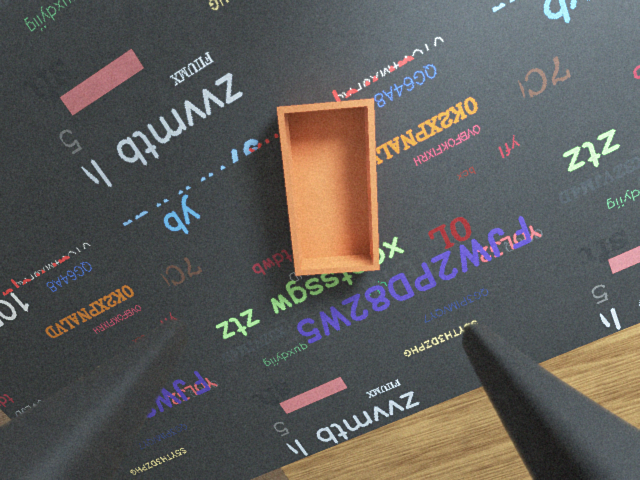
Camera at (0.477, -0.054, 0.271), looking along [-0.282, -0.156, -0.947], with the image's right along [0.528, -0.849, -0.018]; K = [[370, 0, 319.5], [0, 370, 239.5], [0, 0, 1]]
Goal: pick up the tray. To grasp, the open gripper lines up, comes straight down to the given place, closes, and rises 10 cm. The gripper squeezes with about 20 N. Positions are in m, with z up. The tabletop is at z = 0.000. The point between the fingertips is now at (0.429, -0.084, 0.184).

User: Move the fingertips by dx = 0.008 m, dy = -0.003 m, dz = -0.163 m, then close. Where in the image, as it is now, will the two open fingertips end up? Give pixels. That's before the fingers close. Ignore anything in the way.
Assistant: (281, 193) and (390, 194)

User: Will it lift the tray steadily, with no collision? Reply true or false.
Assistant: true

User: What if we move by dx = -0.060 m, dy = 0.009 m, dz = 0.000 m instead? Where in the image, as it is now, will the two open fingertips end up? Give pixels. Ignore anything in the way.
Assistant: (80, 454) and (317, 459)

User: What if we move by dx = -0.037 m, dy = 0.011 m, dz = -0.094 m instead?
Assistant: (203, 274) and (342, 276)
